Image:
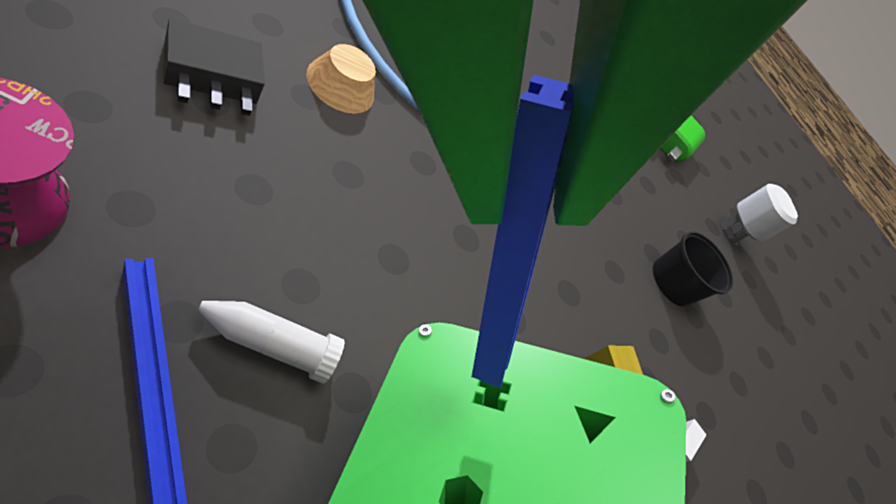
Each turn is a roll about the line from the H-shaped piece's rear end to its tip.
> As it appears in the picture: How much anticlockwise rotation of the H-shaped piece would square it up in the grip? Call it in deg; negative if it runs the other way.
19
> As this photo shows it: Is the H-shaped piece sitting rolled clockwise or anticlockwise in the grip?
Clockwise
